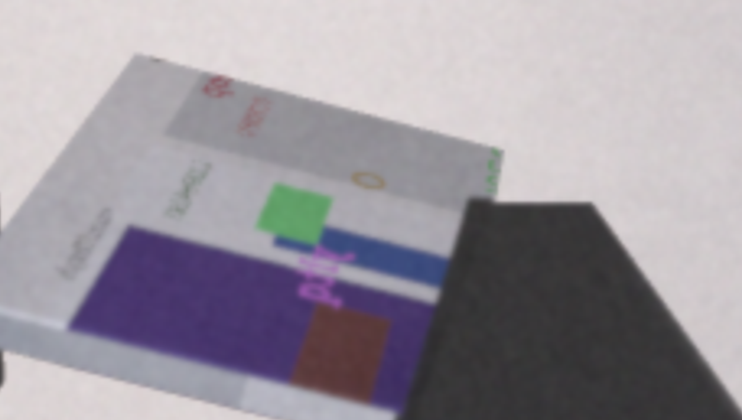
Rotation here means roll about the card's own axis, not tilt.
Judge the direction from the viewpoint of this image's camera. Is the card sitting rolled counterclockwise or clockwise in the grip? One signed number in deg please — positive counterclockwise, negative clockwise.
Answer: -15
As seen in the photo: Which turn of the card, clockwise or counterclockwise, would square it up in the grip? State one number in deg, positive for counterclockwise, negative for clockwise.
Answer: 15
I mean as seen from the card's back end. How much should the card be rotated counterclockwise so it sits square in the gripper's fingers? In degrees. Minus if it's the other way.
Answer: 15
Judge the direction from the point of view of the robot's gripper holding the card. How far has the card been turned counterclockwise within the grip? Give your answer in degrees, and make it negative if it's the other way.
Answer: -15
